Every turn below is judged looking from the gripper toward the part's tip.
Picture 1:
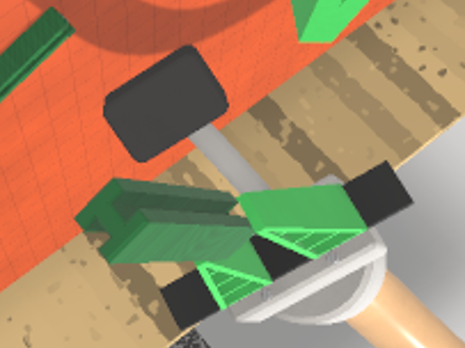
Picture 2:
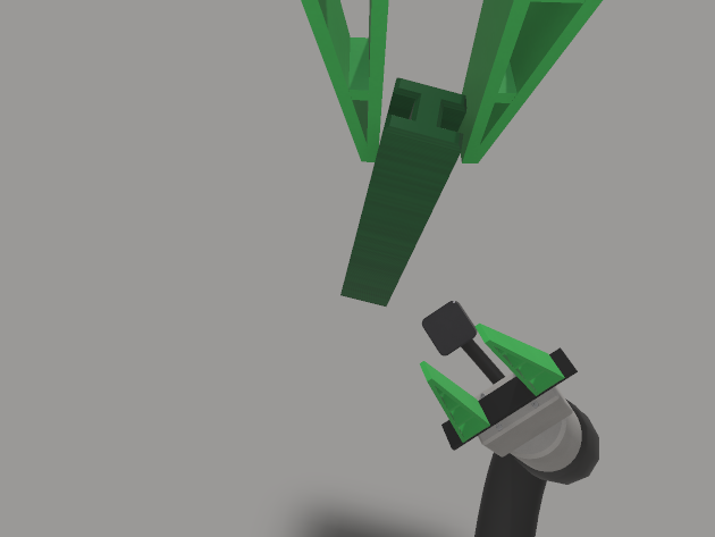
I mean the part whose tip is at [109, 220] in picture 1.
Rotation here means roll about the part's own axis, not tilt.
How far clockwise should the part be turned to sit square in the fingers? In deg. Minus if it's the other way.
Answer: -12

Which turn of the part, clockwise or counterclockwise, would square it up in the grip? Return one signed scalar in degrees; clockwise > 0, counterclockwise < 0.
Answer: -12

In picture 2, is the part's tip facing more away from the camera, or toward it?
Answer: Away
